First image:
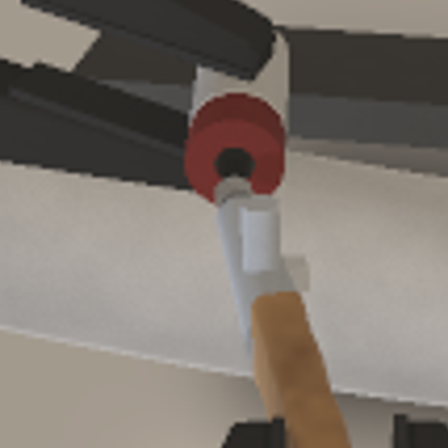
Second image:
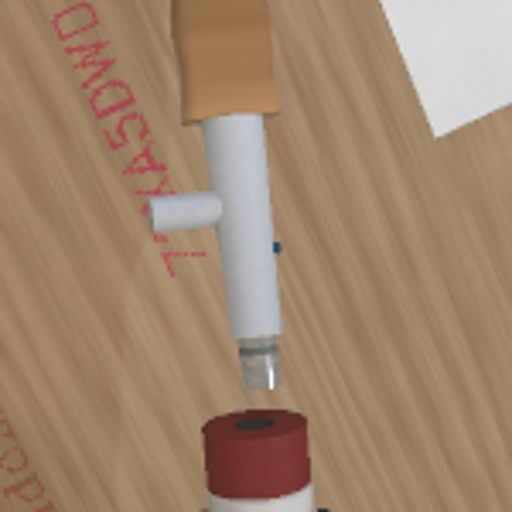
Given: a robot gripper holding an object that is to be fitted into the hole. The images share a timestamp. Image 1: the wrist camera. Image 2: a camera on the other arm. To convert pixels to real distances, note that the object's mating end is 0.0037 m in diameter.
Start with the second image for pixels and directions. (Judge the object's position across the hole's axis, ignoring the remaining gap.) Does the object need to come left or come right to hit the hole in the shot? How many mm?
Left, 1.1 mm

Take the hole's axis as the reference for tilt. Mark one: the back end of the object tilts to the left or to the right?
left

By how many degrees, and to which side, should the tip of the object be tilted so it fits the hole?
2° to the left

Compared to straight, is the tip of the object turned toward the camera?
Yes

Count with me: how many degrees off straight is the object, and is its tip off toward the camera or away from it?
11 degrees, toward the camera.
